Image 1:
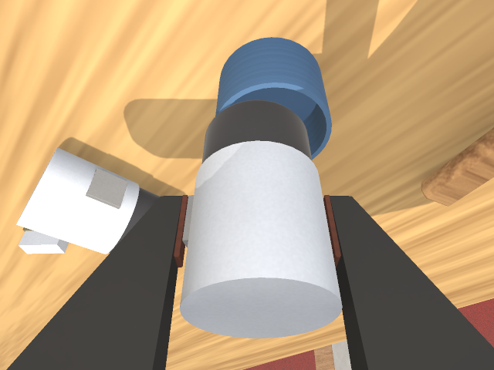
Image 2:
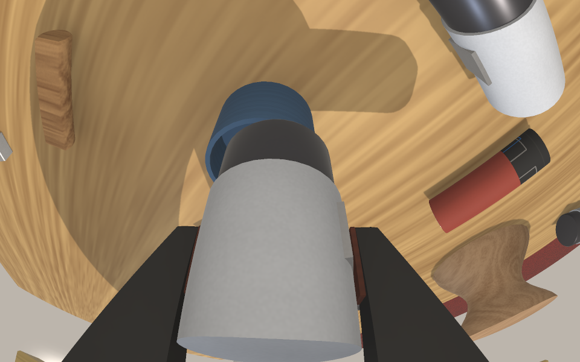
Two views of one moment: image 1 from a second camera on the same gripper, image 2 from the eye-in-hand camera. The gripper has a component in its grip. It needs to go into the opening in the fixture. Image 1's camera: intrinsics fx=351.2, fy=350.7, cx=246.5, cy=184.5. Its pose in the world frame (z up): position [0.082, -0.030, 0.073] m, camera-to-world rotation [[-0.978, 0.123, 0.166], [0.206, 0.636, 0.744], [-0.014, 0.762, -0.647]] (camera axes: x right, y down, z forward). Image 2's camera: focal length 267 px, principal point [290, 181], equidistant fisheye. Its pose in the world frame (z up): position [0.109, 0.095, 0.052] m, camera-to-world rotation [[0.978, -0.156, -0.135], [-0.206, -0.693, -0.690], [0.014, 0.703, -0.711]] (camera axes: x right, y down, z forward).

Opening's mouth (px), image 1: [272, 133]
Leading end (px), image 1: [256, 139]
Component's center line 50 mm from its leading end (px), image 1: [260, 292]
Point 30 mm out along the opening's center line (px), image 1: [276, 211]
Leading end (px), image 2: [277, 161]
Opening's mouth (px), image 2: [261, 167]
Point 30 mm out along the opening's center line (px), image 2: [254, 251]
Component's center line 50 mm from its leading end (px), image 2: [269, 332]
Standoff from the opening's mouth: 0.4 mm
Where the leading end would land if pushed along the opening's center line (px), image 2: [277, 160]
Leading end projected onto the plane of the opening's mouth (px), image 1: [256, 139]
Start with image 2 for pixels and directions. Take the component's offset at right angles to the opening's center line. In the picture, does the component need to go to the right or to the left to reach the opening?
It needs to go to the left.
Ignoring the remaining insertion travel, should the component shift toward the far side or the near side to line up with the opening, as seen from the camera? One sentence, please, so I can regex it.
It should shift toward the far side.
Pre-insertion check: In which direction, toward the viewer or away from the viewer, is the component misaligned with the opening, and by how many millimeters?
Toward the viewer, 3.1 mm
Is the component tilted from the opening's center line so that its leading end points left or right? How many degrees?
Right, 0.8°
